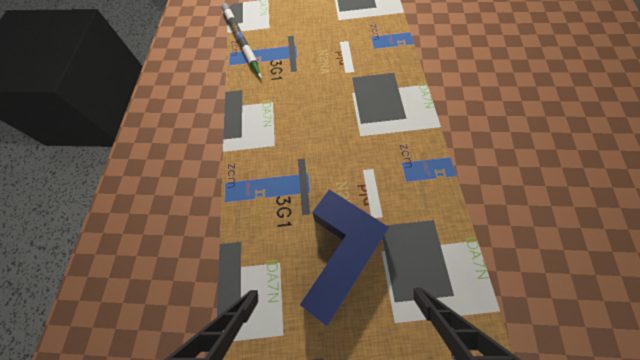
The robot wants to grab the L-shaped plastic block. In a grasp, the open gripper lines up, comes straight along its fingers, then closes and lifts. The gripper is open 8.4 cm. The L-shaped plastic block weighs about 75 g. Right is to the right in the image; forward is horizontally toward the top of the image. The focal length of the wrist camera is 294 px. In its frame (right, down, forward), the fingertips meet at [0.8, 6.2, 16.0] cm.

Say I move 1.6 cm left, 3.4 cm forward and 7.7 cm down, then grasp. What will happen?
A finger hits the L-shaped plastic block on the way in.

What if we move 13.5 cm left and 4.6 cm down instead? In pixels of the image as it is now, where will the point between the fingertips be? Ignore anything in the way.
[143, 298]

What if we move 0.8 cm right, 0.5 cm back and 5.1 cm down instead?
[347, 306]

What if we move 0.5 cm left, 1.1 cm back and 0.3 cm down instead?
[326, 318]

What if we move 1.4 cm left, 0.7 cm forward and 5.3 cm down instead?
[316, 288]

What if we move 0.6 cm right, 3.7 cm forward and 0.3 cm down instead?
[343, 228]

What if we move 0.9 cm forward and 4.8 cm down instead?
[334, 284]

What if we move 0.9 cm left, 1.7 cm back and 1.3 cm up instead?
[316, 332]
